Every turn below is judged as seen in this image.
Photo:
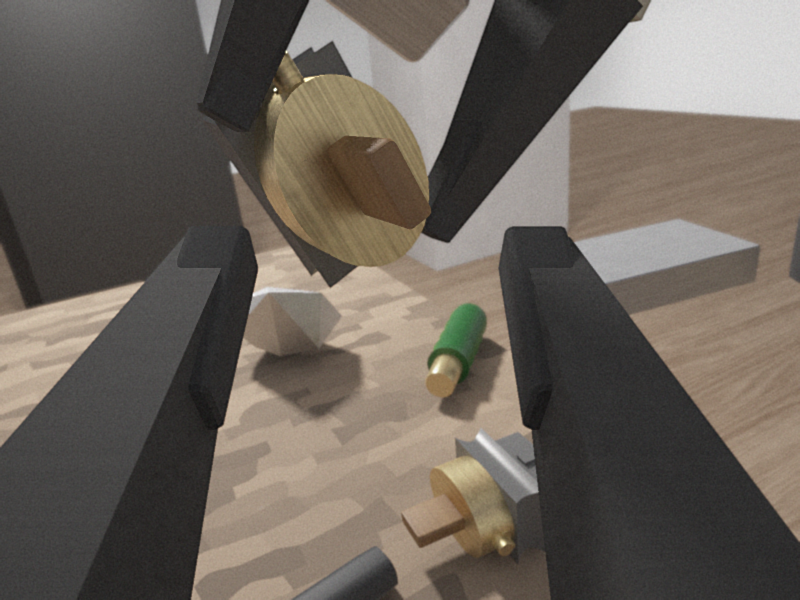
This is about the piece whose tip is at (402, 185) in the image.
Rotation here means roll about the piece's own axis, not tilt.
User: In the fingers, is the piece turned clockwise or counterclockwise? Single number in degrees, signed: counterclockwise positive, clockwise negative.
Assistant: -29
